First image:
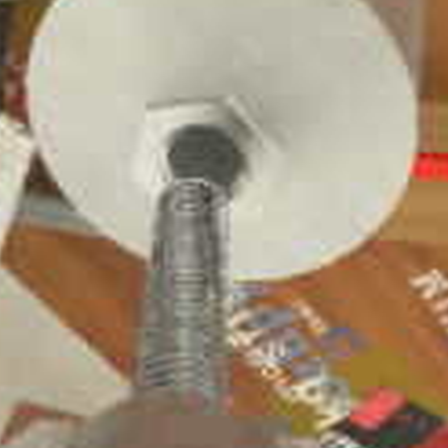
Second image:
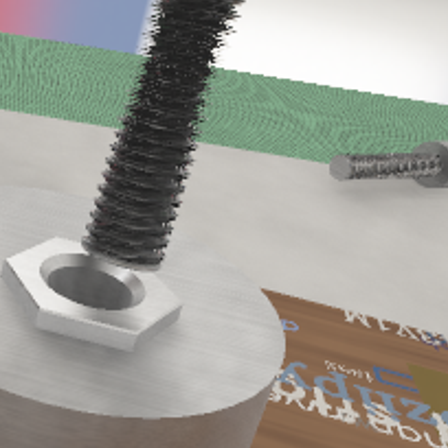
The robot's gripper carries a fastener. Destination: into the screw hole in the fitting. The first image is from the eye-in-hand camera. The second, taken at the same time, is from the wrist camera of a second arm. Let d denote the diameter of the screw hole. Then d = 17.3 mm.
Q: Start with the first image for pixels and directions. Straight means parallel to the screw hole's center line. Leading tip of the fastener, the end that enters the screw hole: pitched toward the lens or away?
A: Away

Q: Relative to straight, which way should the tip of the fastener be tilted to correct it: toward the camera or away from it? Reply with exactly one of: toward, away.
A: toward

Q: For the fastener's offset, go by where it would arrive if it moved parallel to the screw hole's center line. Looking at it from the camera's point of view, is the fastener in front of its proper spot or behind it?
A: behind

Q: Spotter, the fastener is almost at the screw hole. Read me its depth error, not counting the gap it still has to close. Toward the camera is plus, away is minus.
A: -5 mm

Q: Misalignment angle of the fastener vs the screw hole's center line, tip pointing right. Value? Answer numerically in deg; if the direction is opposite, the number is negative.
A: -8

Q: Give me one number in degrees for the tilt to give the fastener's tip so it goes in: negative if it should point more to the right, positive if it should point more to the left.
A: -8°

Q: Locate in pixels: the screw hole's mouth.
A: (203, 165)

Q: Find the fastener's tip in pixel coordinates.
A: (192, 208)

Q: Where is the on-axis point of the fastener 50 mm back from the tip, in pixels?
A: (182, 348)

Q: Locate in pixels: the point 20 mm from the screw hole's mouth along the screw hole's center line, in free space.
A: (181, 217)

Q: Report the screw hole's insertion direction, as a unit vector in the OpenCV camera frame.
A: [0.19, -0.59, 0.78]

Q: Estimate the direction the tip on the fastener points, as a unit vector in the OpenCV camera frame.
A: [0.00, -0.51, 0.86]

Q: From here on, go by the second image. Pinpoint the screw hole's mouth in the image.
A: (92, 279)

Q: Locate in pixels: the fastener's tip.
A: (119, 257)

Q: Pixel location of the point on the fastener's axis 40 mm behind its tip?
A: (182, 51)

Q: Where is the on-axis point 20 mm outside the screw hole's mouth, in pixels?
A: (115, 190)

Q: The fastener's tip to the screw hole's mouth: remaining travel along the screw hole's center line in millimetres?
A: 8 mm

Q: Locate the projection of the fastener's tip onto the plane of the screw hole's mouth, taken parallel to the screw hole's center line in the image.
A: (109, 295)

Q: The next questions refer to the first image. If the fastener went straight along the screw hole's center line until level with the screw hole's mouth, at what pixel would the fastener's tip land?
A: (201, 186)

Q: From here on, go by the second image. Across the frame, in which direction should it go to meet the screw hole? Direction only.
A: left

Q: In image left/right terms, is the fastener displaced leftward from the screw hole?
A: No
